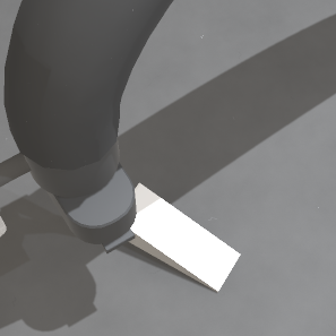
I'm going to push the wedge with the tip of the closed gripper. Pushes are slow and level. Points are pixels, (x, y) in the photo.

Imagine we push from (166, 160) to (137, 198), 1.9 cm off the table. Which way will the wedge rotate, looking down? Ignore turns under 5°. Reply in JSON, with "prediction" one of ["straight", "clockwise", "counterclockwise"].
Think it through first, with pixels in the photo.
In the photo, it goes mostly down.
The center of mass is at (164, 232).
The push's line passes left of the center of mass.
Pushing down, left of the center of mass, turns it counterclockwise.
Answer: {"prediction": "counterclockwise"}
